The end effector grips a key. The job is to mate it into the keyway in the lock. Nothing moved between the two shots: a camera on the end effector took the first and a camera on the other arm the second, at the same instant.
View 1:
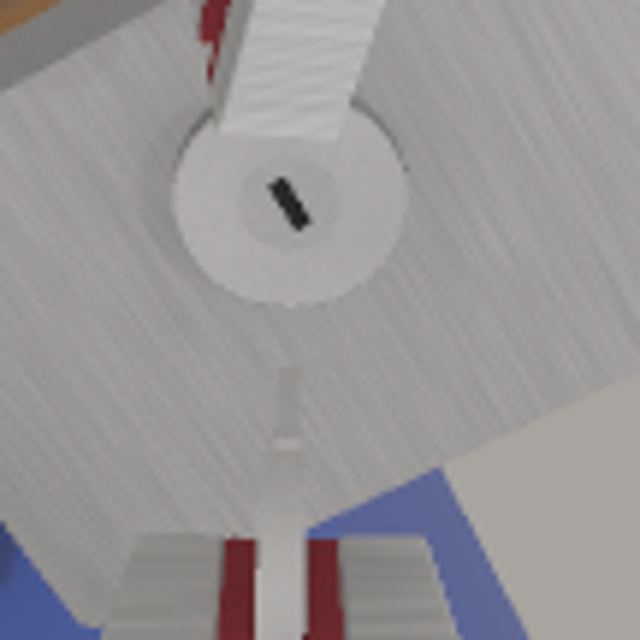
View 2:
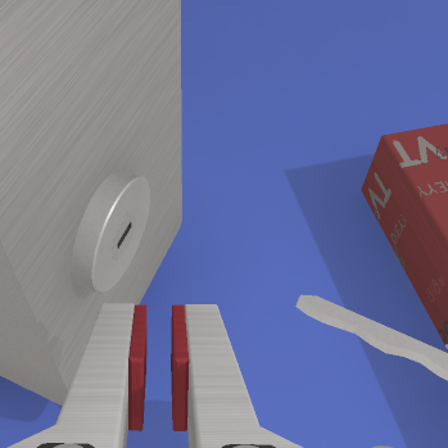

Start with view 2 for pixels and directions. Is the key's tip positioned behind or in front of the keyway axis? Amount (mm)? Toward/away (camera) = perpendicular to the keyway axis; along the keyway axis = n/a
0 mm
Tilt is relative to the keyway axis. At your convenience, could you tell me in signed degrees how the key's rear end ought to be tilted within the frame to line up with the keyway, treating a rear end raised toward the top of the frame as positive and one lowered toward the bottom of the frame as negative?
+3°
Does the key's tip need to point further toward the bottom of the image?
Yes
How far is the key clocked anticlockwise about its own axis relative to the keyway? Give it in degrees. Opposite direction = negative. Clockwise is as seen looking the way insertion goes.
-30
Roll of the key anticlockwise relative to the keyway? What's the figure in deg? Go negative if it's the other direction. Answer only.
-30
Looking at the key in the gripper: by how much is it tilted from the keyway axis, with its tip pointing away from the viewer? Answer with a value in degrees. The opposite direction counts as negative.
4
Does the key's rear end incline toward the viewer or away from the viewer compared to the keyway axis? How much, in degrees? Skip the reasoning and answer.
Toward, 4 degrees
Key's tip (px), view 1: (290, 376)
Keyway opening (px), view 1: (290, 204)
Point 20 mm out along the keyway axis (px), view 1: (289, 276)
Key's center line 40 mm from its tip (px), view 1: (282, 606)
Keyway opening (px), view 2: (124, 235)
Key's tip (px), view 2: (298, 300)
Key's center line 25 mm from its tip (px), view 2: (417, 353)
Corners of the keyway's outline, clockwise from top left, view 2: (130, 220), (131, 226), (117, 249), (116, 244)
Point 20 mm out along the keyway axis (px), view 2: (203, 265)
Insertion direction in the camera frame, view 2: [-0.91, -0.31, 0.28]
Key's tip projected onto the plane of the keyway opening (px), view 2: (124, 234)
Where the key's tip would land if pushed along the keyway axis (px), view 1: (291, 204)
